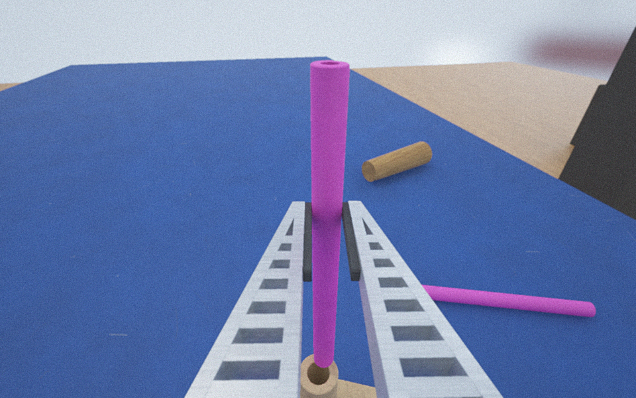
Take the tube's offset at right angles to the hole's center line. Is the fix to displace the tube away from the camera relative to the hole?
No
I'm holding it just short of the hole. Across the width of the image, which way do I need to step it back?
To the left.
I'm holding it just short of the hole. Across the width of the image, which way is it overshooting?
To the right.
